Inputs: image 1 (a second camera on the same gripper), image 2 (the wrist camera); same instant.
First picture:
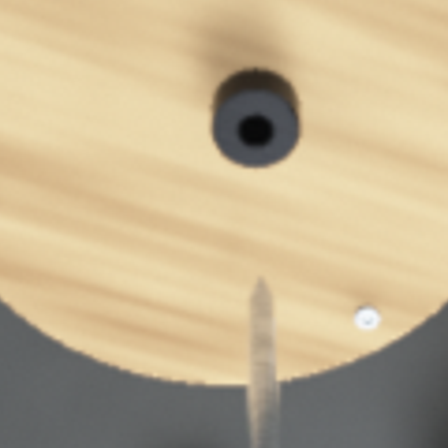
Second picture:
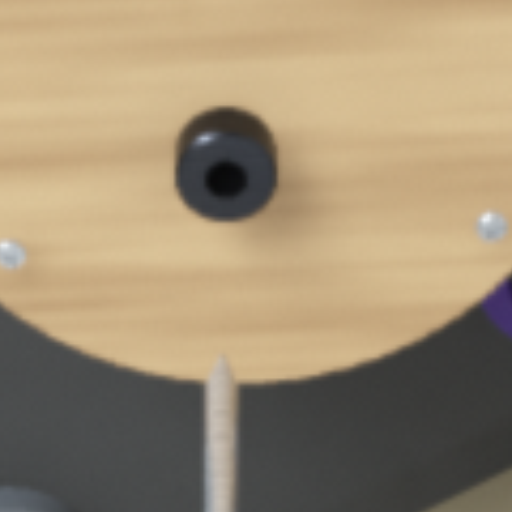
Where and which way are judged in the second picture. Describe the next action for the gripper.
It's lined up and straight, so slide it straight in.
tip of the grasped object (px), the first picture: (261, 277)
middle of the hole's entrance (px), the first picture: (255, 131)
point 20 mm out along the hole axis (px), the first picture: (256, 211)
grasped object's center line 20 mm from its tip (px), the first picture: (262, 381)
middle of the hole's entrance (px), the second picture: (226, 180)
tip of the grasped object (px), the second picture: (222, 355)
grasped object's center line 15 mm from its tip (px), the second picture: (221, 447)
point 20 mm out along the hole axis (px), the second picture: (226, 275)
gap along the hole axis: 34.4 mm
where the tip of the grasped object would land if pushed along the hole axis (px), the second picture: (221, 182)
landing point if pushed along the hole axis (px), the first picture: (260, 131)
